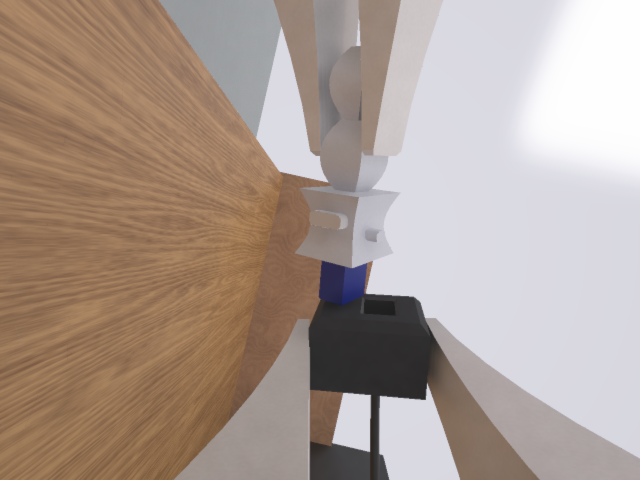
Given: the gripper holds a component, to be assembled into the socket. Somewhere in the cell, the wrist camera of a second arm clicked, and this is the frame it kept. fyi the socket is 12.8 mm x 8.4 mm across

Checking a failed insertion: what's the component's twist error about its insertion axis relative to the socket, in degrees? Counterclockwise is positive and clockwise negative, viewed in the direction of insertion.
-27°
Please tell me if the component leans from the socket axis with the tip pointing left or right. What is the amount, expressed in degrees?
Left, 3°
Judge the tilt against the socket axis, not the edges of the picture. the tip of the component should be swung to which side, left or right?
right
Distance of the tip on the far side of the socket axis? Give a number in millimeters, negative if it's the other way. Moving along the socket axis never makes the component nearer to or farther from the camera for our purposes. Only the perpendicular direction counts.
0
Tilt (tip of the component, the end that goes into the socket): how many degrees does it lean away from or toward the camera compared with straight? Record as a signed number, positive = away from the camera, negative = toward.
2°
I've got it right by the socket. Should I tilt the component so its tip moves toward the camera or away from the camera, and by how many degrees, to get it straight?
Tip toward the camera, 2°
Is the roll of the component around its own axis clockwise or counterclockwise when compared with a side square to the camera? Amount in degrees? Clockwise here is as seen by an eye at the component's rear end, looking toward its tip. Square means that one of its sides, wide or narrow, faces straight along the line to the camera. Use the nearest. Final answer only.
Clockwise, 31°
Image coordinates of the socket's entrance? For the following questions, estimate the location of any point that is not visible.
(379, 305)
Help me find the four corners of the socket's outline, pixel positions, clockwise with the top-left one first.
(364, 297), (394, 299), (396, 314), (363, 312)
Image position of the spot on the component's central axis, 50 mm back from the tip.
(359, 107)
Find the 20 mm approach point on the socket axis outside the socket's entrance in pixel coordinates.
(382, 232)
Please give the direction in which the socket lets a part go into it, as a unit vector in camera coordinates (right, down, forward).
[-0.02, 0.98, 0.18]
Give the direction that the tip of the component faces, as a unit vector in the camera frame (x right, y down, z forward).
[-0.08, 0.97, 0.22]
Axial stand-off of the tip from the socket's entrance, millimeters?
2 mm
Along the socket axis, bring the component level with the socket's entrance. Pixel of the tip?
(341, 303)
